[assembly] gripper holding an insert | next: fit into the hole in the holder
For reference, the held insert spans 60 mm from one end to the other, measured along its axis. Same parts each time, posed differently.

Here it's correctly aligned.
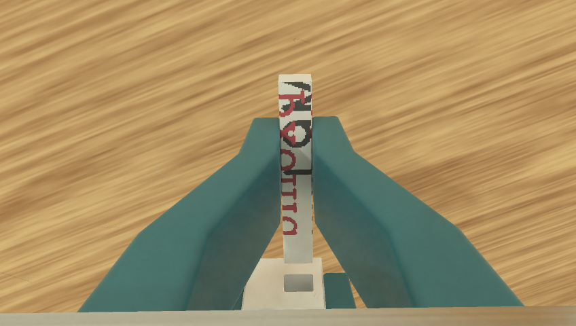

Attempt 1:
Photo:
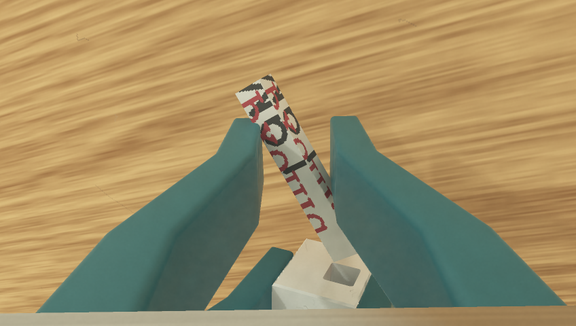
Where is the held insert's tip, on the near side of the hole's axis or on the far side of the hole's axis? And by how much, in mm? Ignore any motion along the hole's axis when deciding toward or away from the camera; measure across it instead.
Far side, 0.3 mm
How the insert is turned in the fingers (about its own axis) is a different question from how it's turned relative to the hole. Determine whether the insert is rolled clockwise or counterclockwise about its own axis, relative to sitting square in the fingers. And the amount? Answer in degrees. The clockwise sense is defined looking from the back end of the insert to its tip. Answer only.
Clockwise, 22°
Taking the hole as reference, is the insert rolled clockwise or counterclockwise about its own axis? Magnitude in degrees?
Counterclockwise, 3°

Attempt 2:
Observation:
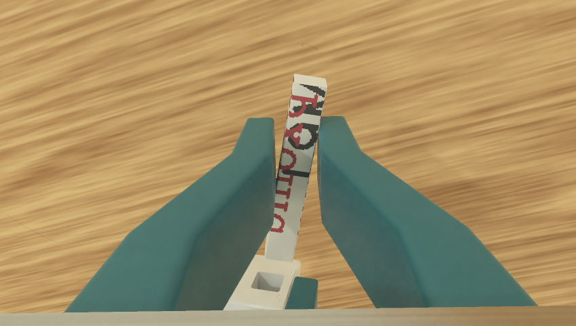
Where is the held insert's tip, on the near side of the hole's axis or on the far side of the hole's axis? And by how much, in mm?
Near side, 2.6 mm
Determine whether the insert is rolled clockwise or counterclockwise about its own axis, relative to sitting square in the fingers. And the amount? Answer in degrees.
0°
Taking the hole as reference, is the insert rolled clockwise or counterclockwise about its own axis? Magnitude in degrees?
Counterclockwise, 11°

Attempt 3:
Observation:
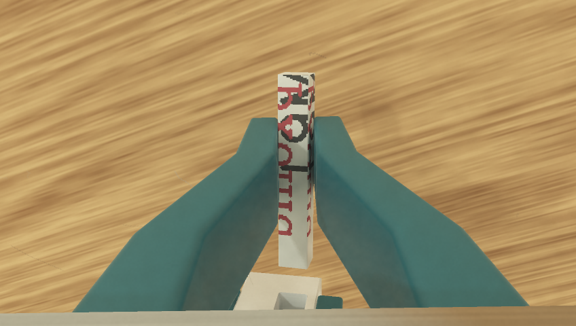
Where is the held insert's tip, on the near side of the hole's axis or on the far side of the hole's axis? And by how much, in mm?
Near side, 0.5 mm
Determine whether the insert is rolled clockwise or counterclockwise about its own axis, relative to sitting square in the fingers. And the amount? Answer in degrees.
Clockwise, 13°
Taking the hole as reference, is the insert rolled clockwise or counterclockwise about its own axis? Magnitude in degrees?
Clockwise, 3°

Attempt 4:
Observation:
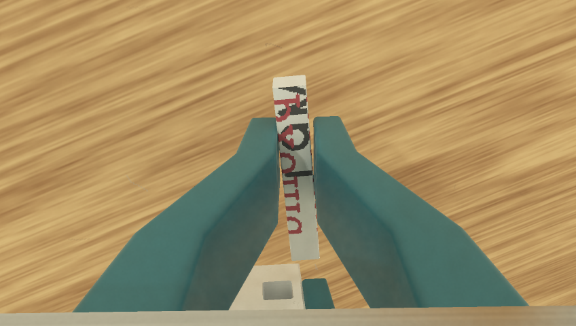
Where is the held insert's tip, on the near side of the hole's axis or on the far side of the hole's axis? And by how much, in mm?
Far side, 5.1 mm
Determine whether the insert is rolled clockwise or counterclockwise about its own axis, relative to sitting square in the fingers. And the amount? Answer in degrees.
0°
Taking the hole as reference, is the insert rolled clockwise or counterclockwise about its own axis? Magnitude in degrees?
Clockwise, 4°

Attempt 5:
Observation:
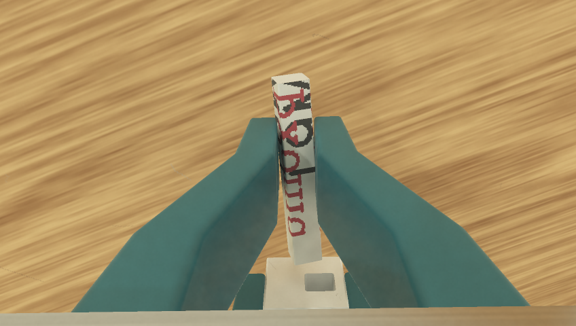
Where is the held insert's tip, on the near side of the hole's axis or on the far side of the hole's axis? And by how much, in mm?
Far side, 2.1 mm
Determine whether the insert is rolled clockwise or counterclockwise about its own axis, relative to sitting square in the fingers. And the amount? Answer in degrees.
Counterclockwise, 14°
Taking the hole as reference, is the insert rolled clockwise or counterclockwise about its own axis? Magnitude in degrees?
Counterclockwise, 14°
